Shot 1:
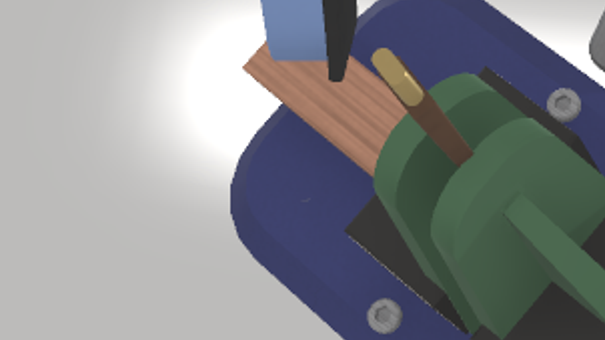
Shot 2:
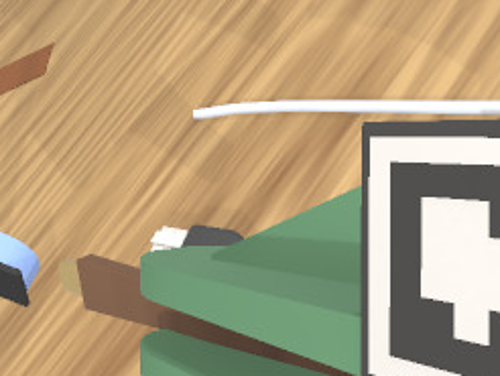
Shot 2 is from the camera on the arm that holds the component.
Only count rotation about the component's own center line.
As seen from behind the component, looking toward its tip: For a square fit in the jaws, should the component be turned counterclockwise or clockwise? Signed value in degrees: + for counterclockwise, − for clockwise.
-12
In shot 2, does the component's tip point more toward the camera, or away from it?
away
